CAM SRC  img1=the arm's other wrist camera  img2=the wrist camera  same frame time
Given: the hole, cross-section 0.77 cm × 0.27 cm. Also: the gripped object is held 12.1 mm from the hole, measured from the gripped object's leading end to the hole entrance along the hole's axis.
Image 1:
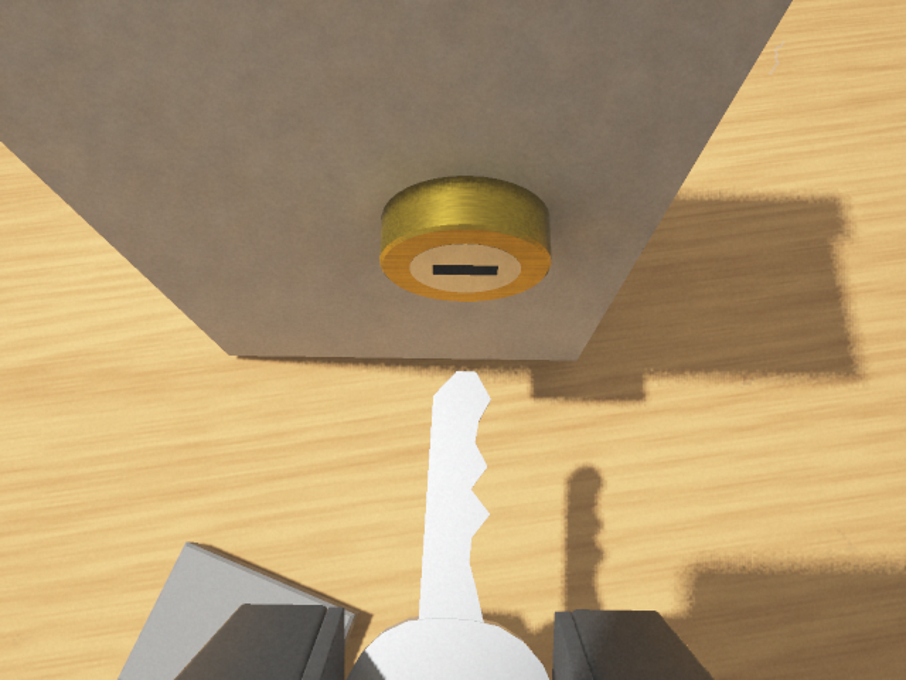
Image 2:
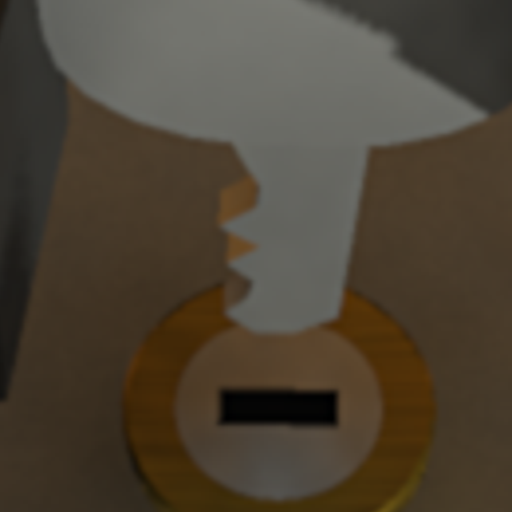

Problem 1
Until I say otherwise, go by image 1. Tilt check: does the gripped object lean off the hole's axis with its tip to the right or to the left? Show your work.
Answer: Tip at (466, 373)
20 mm back along its center line: (456, 556)
If it were straight, that would be at (464, 556)
The difference has a component of 7.8 px to the left
At about 9.45 px/mm, that's 7.8 / 9.45 = 0.8 mm
Its tail end leans asin(0.8 / 20) = 2° that way, so its tip points to the right
Answer: Right

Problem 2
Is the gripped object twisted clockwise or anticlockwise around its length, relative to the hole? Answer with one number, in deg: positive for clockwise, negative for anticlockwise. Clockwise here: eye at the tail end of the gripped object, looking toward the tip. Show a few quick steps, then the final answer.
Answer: Across its tip, its midline runs from (457, 373) to (475, 374)
Matched to the hole, that would run from (457, 373) to (475, 374)
So it's rolled about 0°
Answer: 0

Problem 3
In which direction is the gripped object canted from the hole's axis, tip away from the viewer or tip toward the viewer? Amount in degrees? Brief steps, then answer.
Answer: If it were straight, the gripped object would be seen about 74° from end-on
It's seen about 76° from end-on
Its tail end leans 76 - 74 = 2° away from the viewer, so its tip points toward the viewer
Answer: 2 degrees toward

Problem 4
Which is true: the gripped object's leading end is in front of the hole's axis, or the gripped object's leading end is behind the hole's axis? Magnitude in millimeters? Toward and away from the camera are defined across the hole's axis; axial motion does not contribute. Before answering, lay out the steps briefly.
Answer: Image 1: tip at (466, 373), hole at (465, 269)
Image 2: tip at (273, 317), hole at (278, 407)
Let g be the gap along the axis, d the offset away from image 1's camera, and s the offset to the right in image 1
s ≈ 0.2 mm
In image 1 it looks 11.9 mm out along the axis: 0.9 g + 0.43 d = 11.9
In image 2 it looks 5.7 mm out along the axis: 0.28 g + 0.96 d + 0.02 s = 5.7
Solving: g = 12.1 mm, d = 2.4 mm
Answer: 2.4 mm behind
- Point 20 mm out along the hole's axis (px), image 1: (463, 438)
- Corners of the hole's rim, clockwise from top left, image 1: (432, 264), (498, 265), (497, 275), (432, 274)
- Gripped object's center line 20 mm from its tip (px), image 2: (287, 173)
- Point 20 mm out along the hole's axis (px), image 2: (276, 312)
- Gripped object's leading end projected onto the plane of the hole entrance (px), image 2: (275, 373)
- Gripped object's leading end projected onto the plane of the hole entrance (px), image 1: (467, 278)
